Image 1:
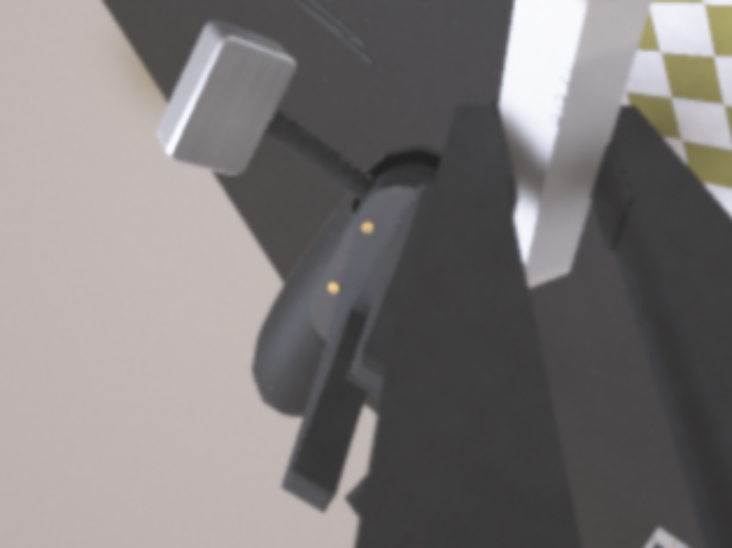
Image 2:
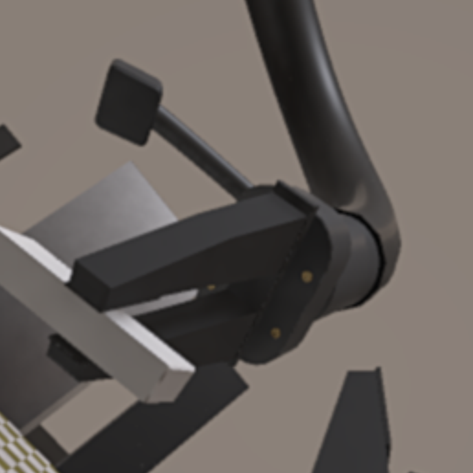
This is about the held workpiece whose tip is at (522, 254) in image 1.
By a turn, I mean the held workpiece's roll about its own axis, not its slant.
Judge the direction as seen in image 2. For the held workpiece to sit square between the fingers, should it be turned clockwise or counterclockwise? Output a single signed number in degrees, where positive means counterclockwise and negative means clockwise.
23
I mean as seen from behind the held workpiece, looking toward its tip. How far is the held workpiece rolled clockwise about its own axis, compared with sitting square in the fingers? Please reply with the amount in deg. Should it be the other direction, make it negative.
-23
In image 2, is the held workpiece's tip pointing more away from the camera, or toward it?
toward
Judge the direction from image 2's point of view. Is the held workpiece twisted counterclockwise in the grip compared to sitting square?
no
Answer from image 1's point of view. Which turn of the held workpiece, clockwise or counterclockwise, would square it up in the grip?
clockwise
